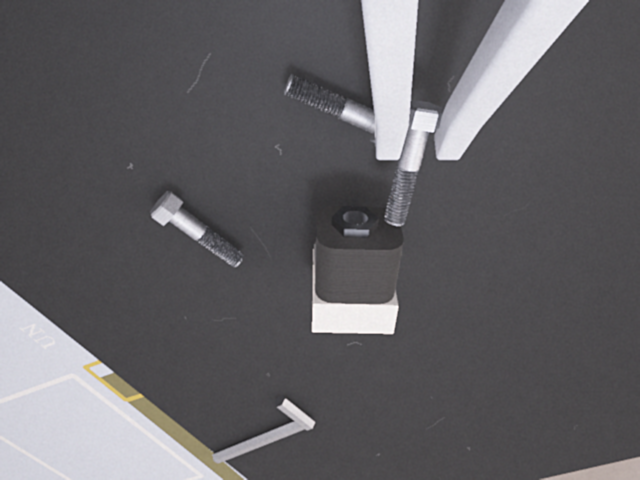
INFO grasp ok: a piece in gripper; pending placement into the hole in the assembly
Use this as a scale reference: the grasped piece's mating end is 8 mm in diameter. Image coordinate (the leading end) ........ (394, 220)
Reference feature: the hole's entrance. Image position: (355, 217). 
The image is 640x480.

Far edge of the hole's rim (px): (356, 210)
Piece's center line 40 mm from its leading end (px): (421, 113)

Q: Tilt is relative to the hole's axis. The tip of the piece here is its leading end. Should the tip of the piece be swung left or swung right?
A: It should be swung right.

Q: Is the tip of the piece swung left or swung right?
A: It's swung left.
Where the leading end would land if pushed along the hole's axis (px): (393, 226)
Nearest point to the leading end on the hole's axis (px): (355, 211)

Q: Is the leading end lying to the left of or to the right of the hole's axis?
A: Right

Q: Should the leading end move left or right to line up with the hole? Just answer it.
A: Left
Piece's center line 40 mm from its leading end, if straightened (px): (410, 118)
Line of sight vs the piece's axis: 65°

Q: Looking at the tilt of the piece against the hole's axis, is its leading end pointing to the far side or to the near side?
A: Near side

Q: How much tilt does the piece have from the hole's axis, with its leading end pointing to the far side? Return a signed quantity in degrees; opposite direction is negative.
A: -9
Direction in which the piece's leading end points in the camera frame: [-0.15, 0.86, 0.49]
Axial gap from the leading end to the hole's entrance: 2.8 mm
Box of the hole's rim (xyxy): [343, 210, 367, 224]
